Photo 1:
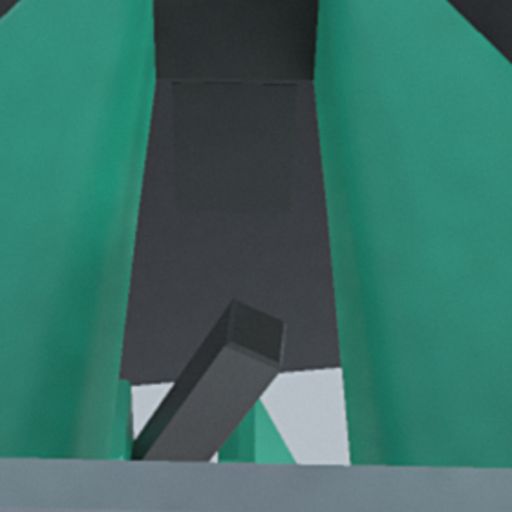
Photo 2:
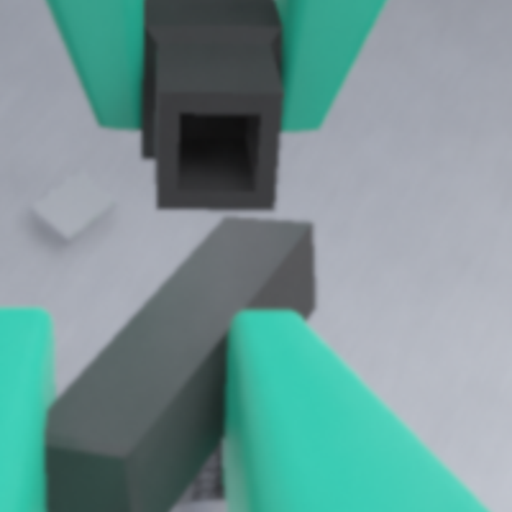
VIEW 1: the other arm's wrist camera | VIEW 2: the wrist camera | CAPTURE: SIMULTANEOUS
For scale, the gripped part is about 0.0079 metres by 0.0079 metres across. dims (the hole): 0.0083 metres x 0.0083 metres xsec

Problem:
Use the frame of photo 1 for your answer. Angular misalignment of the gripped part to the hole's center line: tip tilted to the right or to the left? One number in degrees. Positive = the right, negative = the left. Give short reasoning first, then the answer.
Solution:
Tip at (258, 331)
30 mm back along its center line: (167, 453)
If it were straight, that would be at (253, 475)
The difference has a component of 85.9 px to the left
At about 6.94 px/mm, that's 85.9 / 6.94 = 12.4 mm
Its tail end leans asin(12.4 / 30) = 24° that way, so its tip points to the right
So: 24
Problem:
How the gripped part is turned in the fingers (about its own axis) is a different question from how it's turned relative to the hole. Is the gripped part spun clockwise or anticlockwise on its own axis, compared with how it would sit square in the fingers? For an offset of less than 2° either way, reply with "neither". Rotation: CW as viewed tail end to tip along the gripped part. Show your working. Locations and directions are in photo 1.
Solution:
Across its tip, its midline runs from (234, 320) to (282, 341)
Square in the fingers, that would run from (234, 323) to (282, 338)
So it's rolled about 8° anticlockwise
So: Anticlockwise
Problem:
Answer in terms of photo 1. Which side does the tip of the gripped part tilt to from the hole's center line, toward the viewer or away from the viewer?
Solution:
Toward
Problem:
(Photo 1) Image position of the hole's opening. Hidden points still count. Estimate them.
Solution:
(233, 174)
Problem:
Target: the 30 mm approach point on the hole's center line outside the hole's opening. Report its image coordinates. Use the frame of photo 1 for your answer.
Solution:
(230, 352)
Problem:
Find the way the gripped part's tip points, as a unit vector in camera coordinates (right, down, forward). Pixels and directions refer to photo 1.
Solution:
[0.41, -0.75, -0.51]
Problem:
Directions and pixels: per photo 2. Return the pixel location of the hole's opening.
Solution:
(218, 153)
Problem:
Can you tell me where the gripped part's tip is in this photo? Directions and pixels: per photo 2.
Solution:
(273, 259)
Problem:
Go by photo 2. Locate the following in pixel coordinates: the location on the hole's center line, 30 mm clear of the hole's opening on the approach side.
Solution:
(235, 279)
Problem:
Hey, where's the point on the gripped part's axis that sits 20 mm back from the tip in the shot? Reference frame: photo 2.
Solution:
(183, 369)
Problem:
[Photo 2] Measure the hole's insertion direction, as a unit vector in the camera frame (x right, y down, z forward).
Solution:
[0.01, -0.56, 0.83]
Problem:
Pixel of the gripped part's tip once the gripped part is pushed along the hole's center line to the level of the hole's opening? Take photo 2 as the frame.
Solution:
(252, 153)
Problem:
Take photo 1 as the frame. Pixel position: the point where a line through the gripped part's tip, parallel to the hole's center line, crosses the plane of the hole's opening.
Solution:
(263, 175)
